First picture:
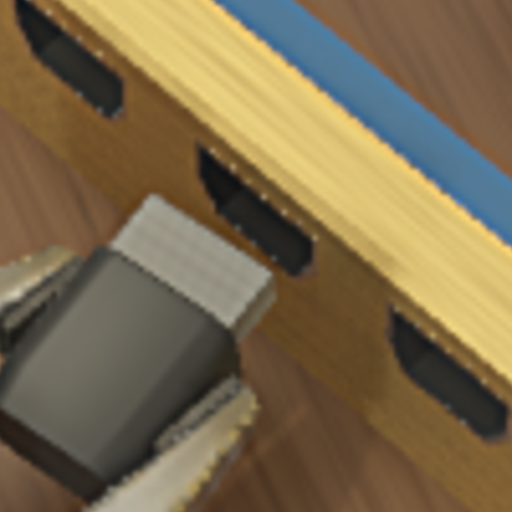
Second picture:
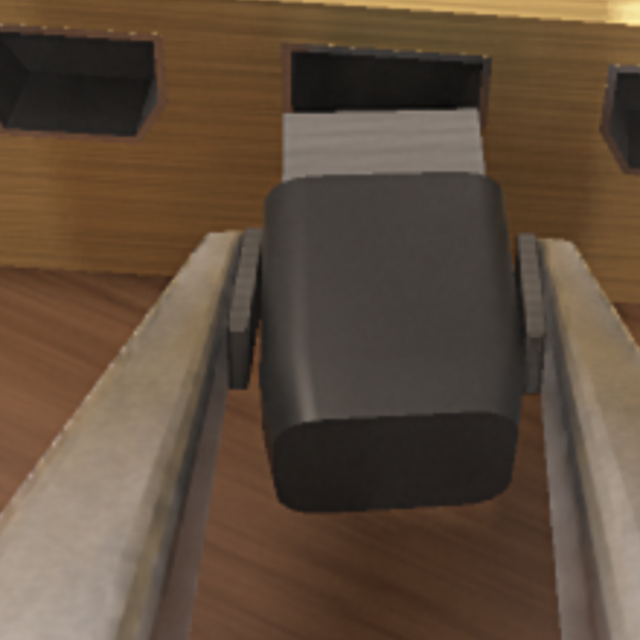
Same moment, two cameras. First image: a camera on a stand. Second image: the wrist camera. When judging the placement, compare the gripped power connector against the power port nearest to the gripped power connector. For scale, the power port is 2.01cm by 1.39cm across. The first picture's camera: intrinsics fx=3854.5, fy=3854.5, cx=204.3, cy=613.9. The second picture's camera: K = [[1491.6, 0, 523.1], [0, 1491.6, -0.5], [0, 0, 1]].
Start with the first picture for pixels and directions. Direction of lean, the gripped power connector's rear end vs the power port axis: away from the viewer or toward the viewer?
away

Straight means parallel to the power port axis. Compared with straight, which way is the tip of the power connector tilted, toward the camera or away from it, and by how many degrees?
Toward the camera, 3°

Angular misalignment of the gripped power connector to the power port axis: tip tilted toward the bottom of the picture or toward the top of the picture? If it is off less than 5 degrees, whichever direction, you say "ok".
up

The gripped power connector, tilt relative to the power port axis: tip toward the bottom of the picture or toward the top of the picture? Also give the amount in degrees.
up, 9 degrees

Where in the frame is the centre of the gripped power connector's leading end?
(216, 253)

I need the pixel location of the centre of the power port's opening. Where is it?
(255, 218)

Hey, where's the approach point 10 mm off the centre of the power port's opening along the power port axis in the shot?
(201, 266)

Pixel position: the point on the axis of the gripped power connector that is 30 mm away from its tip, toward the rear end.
(75, 429)

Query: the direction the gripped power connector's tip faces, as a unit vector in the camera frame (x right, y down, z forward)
[0.60, -0.77, 0.22]

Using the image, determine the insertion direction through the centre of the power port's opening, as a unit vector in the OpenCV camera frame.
[0.70, -0.66, 0.28]

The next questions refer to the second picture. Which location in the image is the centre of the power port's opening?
(385, 105)

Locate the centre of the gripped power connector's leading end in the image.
(380, 152)

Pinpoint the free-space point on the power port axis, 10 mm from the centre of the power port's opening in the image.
(377, 171)

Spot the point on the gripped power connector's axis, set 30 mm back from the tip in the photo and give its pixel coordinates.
(393, 410)

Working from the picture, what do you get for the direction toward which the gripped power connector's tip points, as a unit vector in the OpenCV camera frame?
[-0.11, -0.69, 0.71]

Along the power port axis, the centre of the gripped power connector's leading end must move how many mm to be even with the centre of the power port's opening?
7.3 mm

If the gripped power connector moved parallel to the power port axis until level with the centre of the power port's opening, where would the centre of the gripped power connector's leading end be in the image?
(385, 105)

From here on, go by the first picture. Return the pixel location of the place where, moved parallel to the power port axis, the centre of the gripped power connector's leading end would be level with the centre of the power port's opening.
(255, 218)

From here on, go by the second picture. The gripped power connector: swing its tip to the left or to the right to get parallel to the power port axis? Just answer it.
right

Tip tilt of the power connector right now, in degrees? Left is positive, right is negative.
+7°

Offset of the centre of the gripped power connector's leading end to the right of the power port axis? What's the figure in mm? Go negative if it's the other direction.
0.0
